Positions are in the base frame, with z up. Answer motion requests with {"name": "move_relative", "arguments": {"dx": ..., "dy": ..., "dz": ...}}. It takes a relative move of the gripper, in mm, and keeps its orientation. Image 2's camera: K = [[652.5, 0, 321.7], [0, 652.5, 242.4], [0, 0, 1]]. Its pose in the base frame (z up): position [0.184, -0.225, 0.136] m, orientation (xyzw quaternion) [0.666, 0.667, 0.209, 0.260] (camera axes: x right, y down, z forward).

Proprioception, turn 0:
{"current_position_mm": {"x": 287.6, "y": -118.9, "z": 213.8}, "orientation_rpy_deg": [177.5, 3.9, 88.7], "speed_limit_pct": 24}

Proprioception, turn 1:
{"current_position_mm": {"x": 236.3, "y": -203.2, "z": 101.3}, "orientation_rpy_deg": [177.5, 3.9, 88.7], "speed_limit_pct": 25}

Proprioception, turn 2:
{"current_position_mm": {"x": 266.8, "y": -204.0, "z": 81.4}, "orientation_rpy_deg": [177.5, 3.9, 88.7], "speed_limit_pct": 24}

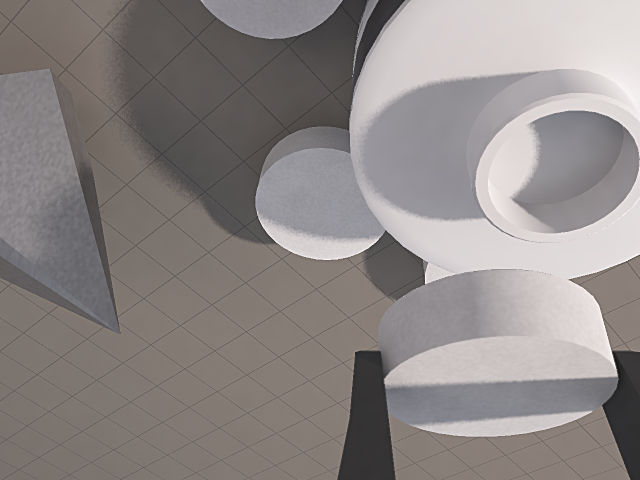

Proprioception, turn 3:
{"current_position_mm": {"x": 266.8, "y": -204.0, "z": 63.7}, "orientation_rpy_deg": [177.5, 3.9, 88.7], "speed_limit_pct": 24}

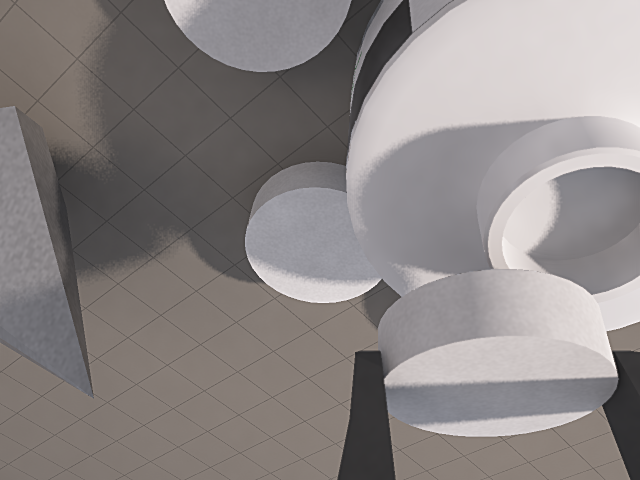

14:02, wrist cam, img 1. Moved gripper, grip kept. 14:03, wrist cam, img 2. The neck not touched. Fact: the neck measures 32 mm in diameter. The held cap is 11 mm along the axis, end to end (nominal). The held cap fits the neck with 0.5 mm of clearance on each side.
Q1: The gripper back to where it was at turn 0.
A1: {"name": "move_relative", "arguments": {"dx": 20.8, "dy": 85.1, "dz": 150.1}}

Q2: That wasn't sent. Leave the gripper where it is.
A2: {"name": "move_relative", "arguments": {"dx": 0.0, "dy": 0.0, "dz": 0.0}}
